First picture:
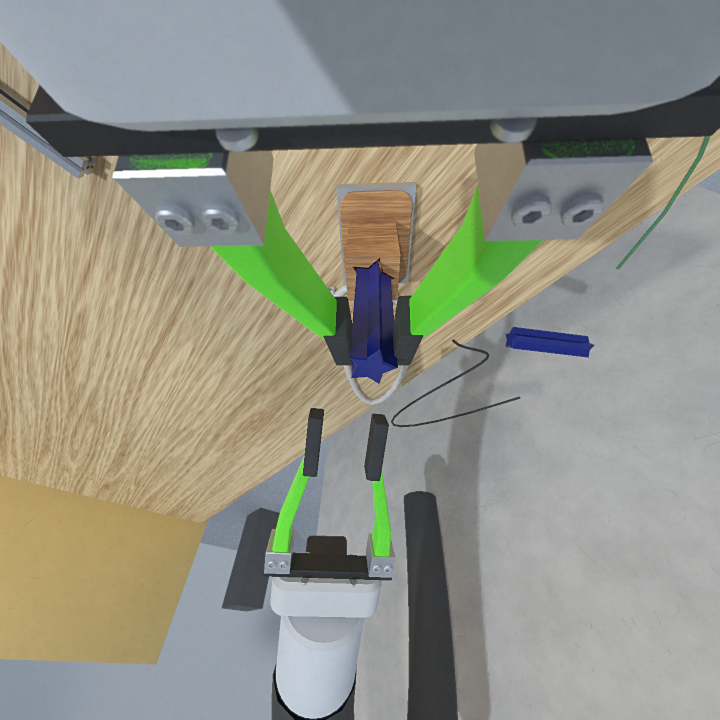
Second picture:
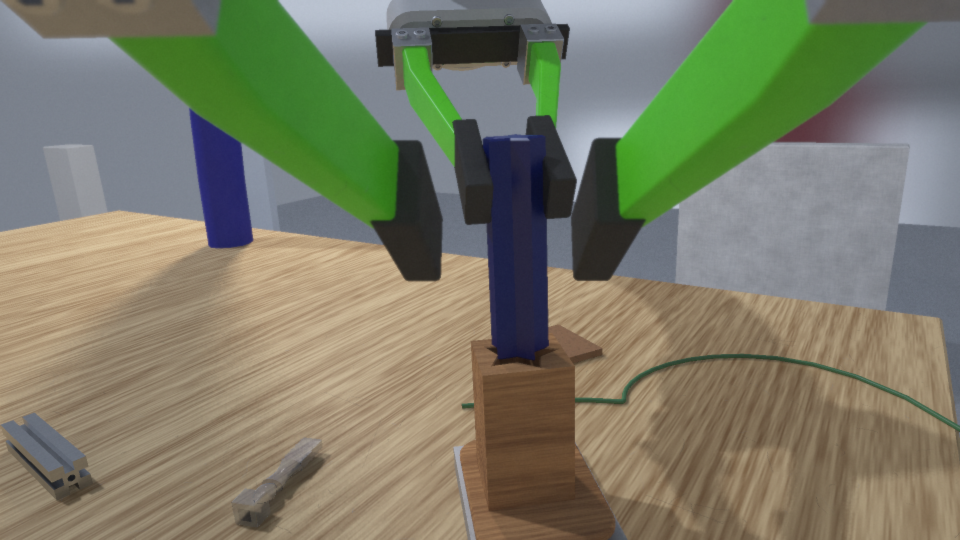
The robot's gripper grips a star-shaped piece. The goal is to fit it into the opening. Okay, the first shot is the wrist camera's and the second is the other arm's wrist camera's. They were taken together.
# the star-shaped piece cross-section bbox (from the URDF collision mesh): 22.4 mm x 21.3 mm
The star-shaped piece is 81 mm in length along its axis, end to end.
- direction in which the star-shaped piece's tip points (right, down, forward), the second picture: [0.05, 0.96, 0.28]
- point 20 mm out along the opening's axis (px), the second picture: [518, 303]
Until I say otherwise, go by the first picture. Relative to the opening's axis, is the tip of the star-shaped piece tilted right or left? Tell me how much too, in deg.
0°
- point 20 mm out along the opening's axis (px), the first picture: [372, 296]
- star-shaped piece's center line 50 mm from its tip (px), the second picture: [515, 223]
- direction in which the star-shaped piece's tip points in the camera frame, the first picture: [0.03, -0.70, 0.71]
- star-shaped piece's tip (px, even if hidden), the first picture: [372, 277]
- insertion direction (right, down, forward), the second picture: [0.04, 0.96, 0.28]
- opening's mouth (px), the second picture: [519, 352]
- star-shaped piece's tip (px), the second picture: [519, 350]
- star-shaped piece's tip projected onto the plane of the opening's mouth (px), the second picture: [519, 351]
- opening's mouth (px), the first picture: [372, 279]
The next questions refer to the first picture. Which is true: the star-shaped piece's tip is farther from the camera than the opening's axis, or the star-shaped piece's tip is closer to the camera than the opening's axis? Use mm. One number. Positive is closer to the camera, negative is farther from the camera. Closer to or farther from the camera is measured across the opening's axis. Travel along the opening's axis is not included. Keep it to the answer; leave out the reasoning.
1
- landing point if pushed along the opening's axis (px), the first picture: [372, 277]
